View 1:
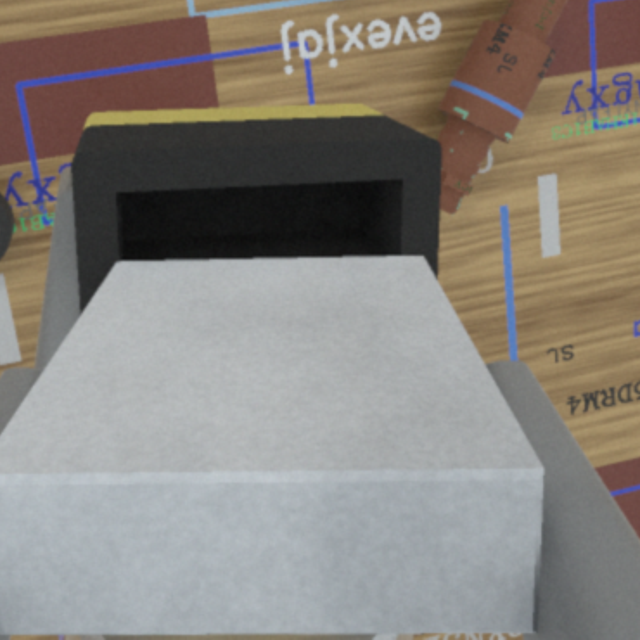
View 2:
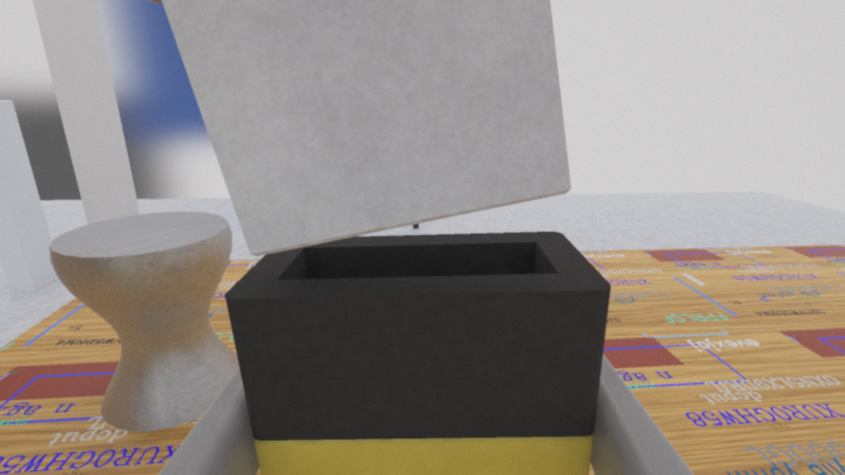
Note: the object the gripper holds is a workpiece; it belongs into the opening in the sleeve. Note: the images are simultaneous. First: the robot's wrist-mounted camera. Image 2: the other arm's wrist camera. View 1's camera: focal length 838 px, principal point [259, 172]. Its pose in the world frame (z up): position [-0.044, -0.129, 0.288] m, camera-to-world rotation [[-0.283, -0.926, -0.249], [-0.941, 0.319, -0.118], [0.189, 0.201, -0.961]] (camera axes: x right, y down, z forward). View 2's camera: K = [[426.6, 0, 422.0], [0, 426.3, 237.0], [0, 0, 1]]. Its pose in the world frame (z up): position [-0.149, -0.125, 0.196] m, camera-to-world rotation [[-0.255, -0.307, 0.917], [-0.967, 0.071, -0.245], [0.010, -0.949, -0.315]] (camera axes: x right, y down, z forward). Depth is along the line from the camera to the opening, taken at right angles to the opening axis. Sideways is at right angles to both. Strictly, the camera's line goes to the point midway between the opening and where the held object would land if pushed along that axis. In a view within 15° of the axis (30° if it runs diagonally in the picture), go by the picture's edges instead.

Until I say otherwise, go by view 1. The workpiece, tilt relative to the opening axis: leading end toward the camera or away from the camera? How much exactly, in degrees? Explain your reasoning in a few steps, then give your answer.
Leading end at [270, 304]
50 mm back along its center line: [260, 515]
If it were straight, that would be at [367, 524]
The difference has a component of 49.6 px toward the camera
At about 10.64 px/mm, that's 49.6 / 10.64 = 4.7 mm
Its tail end leans asin(4.7 / 50) = 5° that way, so its leading end points away from the camera
Answer: Away, 5 degrees

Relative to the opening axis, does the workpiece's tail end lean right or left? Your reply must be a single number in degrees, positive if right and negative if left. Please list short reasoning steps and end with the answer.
Leading end at [270, 304]
50 mm back along its center line: [260, 515]
If it were straight, that would be at [367, 524]
The difference has a component of 92.0 px left
At about 12.32 px/mm, that's 92.0 / 12.32 = 7.5 mm
Its tail end leans asin(7.5 / 50) = 9° that way, so its leading end points right
Answer: -9

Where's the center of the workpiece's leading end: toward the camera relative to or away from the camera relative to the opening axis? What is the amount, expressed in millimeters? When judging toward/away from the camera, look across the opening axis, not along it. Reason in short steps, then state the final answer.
View 1: leading end at [270, 304], opening at [263, 232]
View 2: leading end at [409, 214], opening at [417, 259]
Let g be the gap along the axis, d the offset away from view 1's camera, and s the offset to the right in view 1
s ≈ -3.6 mm
In view 1 it looks 9.3 mm out along the axis: 0.31 g + 0.95 d + 0.04 s = 9.3
In view 2 it looks 6.5 mm out along the axis: 0.93 g - 0.34 d + 0.13 s = 6.5
Solving: g = 9.9 mm, d = 6.7 mm
Answer: Away, 6.7 mm

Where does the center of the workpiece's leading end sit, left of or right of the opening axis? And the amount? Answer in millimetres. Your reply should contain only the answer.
Left, 3.6 mm
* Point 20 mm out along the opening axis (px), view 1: [287, 276]
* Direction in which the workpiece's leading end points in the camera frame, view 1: [0.03, -0.19, 0.98]
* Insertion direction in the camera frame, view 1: [-0.15, -0.21, 0.97]
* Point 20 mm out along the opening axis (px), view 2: [413, 137]
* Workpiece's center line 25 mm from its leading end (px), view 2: [367, 26]
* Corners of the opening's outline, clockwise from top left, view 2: [303, 247], [536, 241], [558, 273], [277, 280]
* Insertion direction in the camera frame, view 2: [0.03, 0.95, 0.32]
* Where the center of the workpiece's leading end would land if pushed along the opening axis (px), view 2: [412, 277]
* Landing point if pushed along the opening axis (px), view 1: [260, 280]

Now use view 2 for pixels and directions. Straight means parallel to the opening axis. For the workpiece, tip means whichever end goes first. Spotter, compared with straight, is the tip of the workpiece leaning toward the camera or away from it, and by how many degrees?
Toward the camera, 2°

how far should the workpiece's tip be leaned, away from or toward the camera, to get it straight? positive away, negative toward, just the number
+2°
